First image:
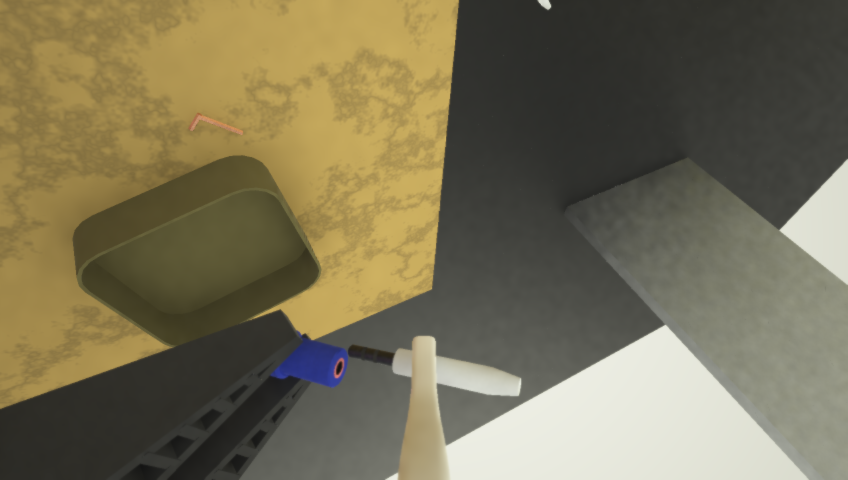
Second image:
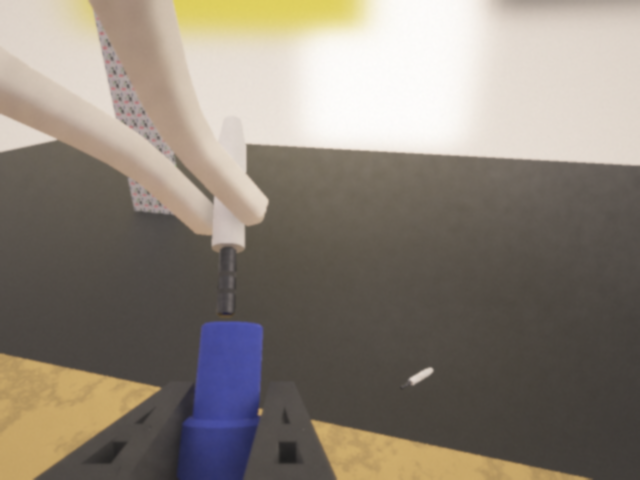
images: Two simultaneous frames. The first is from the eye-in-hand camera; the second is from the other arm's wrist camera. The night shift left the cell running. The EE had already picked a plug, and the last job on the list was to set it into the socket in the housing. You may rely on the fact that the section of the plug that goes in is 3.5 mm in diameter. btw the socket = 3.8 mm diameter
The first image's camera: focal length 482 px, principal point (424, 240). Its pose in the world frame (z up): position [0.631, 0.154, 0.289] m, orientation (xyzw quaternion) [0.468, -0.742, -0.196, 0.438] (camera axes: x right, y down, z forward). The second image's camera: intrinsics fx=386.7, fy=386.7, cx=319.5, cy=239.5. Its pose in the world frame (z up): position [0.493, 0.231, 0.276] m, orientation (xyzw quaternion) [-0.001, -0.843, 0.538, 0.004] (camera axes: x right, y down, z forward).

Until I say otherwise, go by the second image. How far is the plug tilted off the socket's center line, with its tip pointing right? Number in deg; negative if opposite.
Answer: +2.5
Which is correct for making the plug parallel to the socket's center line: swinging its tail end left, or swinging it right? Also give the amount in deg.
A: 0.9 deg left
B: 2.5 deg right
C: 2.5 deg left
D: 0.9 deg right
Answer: B
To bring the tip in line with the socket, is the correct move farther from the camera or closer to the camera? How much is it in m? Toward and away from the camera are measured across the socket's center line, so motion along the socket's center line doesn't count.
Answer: Closer, 0.0052 m
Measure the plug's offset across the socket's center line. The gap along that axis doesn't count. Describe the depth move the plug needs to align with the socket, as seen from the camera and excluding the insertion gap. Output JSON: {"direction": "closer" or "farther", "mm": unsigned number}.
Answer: {"direction": "closer", "mm": 5.2}
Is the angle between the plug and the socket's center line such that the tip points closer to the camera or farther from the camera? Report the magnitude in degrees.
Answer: Closer, 2.2 deg
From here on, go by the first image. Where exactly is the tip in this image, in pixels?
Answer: (350, 350)
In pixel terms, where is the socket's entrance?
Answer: (339, 368)
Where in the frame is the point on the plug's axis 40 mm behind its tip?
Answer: (496, 382)
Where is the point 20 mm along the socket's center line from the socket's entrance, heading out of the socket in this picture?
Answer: (407, 387)
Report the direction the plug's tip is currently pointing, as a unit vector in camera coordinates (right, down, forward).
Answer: [-0.94, -0.11, 0.33]
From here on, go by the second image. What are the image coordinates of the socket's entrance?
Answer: (232, 325)
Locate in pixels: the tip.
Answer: (225, 316)
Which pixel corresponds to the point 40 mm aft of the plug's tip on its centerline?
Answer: (231, 141)
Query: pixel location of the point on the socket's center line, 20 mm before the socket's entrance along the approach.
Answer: (240, 221)
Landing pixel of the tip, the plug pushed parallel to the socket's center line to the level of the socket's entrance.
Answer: (224, 328)
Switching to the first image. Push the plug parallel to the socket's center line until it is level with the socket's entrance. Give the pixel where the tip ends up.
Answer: (342, 348)
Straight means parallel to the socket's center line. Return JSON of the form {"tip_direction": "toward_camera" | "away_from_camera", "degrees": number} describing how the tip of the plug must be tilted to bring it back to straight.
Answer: {"tip_direction": "toward_camera", "degrees": 2.5}
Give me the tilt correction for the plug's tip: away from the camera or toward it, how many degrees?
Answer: Toward the camera, 2.5°
